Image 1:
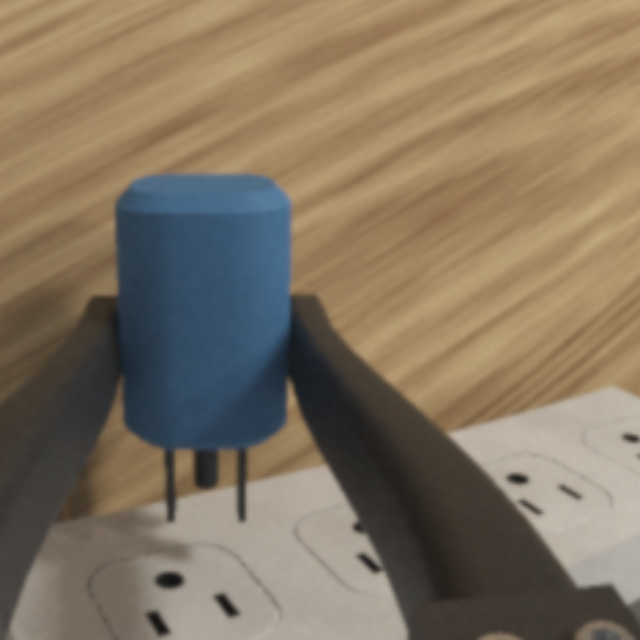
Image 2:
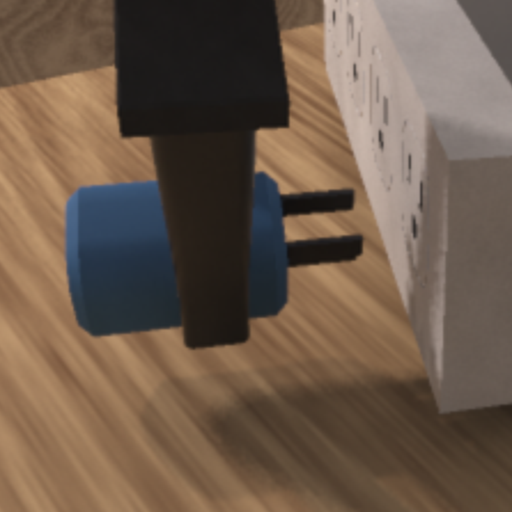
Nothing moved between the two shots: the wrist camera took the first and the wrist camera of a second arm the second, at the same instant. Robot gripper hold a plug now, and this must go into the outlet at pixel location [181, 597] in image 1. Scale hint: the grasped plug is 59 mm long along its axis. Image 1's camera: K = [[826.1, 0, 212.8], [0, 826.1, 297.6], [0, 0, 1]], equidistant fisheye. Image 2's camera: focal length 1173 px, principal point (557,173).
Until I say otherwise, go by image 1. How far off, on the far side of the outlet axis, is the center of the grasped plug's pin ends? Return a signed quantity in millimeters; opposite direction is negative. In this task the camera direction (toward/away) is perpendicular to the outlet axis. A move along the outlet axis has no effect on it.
16

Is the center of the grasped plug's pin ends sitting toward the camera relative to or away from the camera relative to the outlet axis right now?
Away

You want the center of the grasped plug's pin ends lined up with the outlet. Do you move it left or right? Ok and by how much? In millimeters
Left, 5 mm

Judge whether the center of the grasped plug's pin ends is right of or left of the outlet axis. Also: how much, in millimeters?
Right, 5 mm

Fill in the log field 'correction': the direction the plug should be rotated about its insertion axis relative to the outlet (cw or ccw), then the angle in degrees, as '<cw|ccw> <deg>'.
ccw 23

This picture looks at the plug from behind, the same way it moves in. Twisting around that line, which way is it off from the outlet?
Clockwise.

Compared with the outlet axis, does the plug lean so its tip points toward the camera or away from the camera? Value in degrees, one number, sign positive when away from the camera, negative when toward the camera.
-1
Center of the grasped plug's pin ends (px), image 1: (206,500)
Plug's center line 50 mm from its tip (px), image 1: (203,237)
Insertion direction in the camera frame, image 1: [0.00, 0.96, 0.29]
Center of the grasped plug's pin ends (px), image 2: (357,235)
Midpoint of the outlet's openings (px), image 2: (414,203)
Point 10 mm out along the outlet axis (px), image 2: (367,207)
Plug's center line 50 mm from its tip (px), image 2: (120,258)
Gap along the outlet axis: 11 mm
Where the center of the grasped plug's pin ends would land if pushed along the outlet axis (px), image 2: (404,231)
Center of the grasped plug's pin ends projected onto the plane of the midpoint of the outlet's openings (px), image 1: (206,547)

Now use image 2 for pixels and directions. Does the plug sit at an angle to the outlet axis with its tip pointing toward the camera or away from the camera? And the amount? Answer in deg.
0°

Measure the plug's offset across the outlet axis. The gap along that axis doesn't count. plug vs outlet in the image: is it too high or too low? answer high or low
low

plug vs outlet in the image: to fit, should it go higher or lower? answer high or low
high
